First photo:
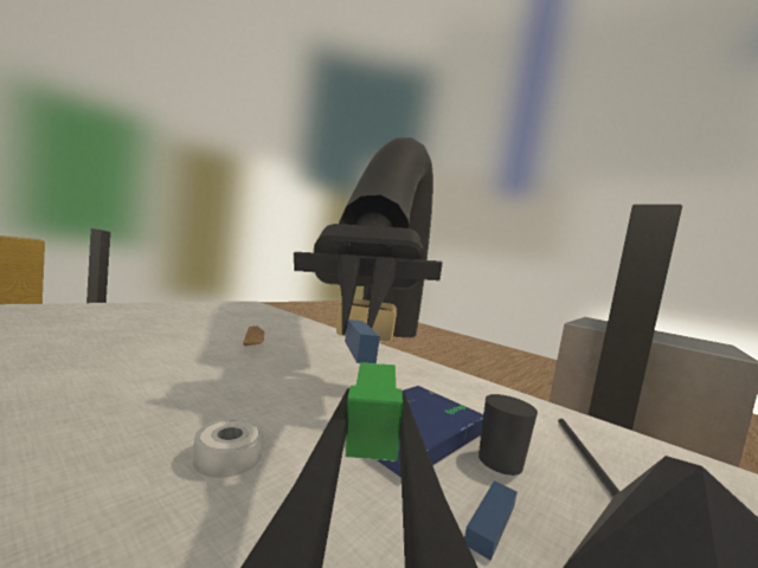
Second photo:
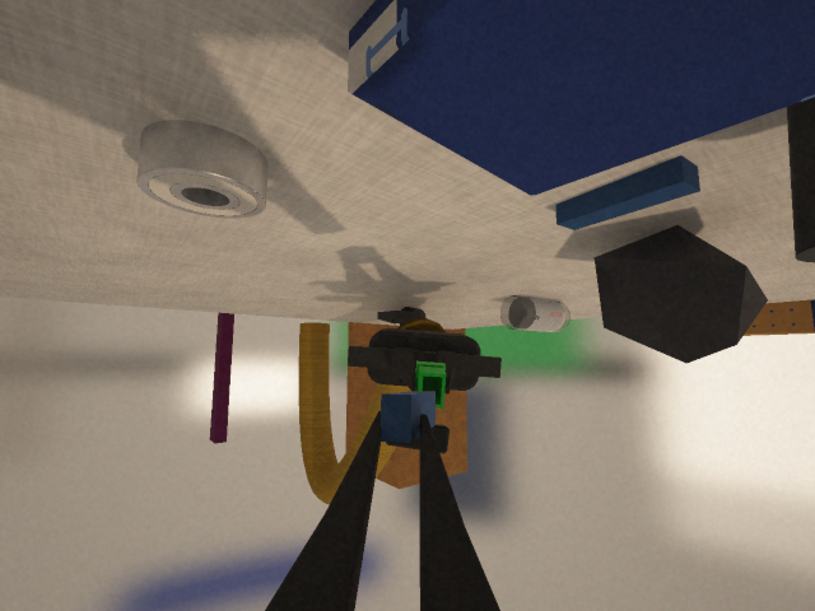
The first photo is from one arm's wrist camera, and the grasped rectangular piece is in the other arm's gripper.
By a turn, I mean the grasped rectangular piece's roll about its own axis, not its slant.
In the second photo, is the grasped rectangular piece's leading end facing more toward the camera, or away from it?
away

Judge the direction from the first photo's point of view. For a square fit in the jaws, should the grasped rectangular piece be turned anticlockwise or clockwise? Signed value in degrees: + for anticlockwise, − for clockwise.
4

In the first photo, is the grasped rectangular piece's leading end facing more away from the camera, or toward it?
toward
